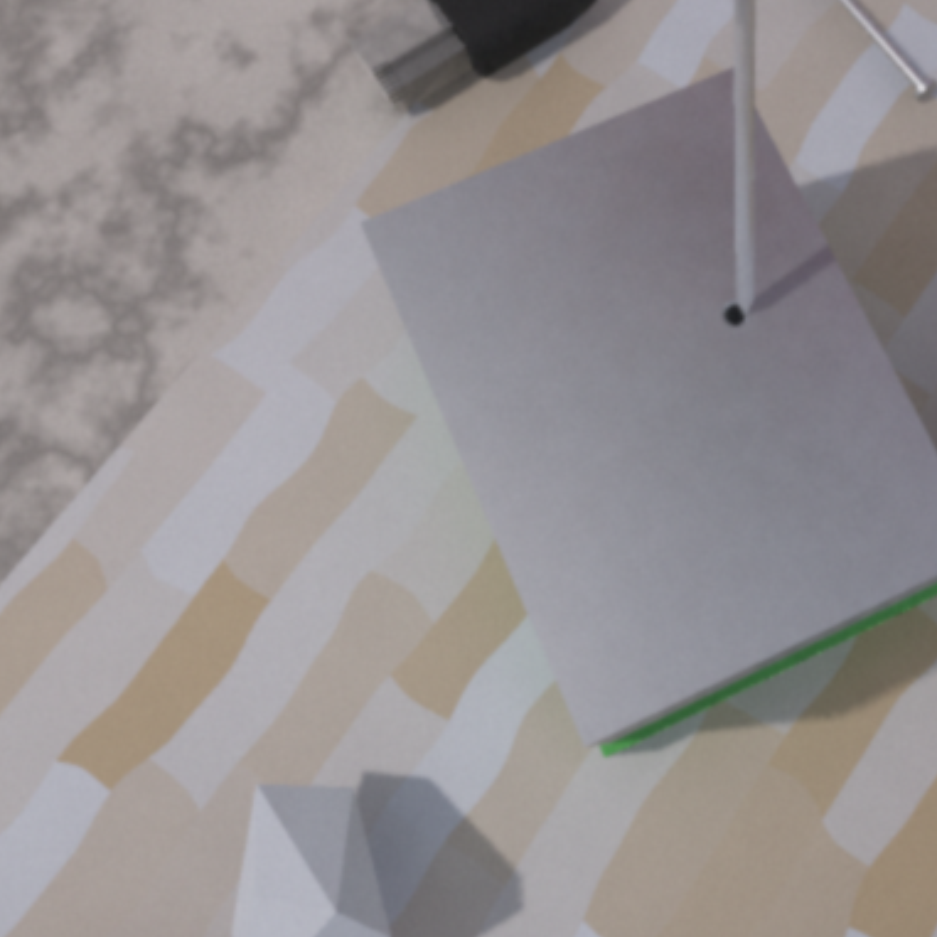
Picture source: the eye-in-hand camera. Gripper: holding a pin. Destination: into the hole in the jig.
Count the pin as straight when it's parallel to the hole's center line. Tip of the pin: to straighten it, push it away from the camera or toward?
Away
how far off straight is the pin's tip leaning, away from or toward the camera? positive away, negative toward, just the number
-22°
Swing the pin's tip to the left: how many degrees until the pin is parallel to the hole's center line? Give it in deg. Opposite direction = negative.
2
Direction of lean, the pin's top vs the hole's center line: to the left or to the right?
left
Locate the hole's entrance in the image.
(735,313)
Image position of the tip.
(744,314)
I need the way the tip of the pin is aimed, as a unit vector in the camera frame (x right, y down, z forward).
[0.00, 0.60, 0.80]
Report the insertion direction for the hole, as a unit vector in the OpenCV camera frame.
[-0.02, 0.26, 0.97]
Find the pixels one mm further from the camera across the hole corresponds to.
7.7
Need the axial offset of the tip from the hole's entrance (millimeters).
0.2
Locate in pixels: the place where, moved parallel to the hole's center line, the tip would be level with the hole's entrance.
(744,314)
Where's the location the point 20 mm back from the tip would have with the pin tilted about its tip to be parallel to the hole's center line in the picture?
(749,255)
